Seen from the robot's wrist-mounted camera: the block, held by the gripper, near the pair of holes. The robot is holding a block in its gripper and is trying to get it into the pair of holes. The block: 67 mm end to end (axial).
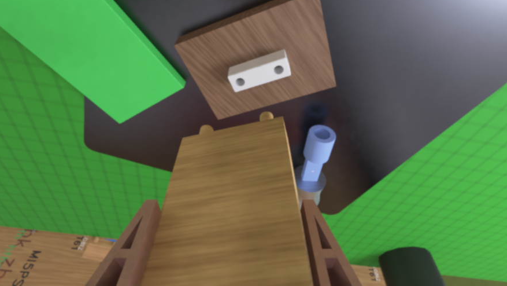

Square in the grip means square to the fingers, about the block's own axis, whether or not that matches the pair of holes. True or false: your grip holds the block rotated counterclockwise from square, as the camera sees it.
True
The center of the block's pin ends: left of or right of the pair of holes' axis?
left
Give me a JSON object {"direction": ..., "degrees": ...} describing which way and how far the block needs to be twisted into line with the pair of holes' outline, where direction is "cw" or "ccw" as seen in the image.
{"direction": "ccw", "degrees": 6}
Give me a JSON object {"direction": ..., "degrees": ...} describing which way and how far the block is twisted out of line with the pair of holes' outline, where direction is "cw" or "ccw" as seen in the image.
{"direction": "cw", "degrees": 6}
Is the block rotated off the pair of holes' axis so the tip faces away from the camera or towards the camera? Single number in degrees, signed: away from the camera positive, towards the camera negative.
+4
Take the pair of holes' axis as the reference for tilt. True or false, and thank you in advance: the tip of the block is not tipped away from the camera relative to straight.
False
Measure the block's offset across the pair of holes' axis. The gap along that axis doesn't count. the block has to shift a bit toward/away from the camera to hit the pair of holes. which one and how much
away, 15.3 mm
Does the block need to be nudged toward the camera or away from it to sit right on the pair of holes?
Away from it
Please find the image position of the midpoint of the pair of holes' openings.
(259, 76)
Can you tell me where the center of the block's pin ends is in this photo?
(236, 122)
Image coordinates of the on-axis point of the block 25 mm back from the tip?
(233, 167)
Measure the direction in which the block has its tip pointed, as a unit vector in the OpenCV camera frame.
[0.00, -0.63, 0.78]
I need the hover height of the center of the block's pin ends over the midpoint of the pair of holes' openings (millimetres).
62.6
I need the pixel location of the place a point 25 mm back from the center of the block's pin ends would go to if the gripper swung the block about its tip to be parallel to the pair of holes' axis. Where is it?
(231, 170)
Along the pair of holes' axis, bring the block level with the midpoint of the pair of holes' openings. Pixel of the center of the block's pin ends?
(242, 52)
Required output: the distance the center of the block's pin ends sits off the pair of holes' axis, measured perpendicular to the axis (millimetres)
18.5
